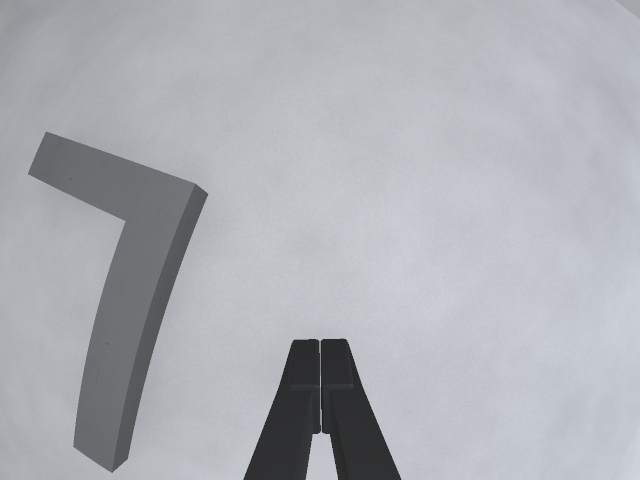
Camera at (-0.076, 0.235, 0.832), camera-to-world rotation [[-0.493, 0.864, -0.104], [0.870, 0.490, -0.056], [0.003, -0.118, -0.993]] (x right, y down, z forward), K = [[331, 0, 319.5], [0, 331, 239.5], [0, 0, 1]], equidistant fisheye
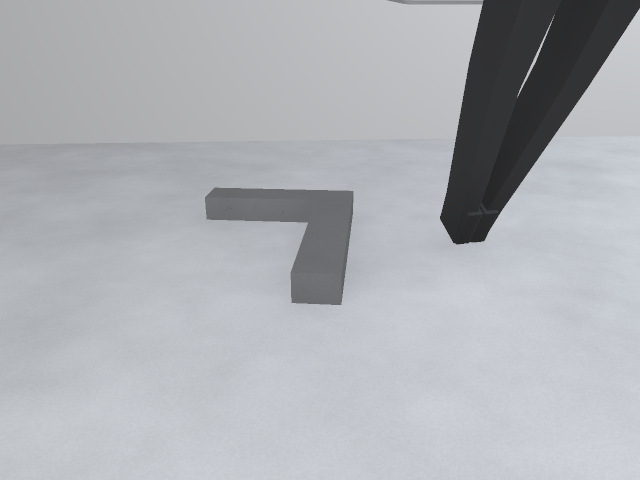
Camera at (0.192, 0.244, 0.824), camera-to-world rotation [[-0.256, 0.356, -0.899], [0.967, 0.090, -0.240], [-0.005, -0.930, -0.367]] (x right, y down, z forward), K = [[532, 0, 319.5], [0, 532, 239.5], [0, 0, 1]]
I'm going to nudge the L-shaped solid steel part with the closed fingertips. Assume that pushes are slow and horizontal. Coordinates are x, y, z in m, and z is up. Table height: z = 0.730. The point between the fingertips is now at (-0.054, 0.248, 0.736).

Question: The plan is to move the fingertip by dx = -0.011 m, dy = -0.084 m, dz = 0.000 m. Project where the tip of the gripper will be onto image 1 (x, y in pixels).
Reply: (123, 198)

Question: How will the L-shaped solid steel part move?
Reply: It slides, and turns counterclockwise by about 25° (seen from above).

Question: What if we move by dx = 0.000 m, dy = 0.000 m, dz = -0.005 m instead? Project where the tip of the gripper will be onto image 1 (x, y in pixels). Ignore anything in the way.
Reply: (320, 360)

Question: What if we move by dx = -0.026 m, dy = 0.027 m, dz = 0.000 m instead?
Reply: (438, 330)

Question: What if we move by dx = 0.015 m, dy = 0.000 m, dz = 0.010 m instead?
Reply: (292, 418)
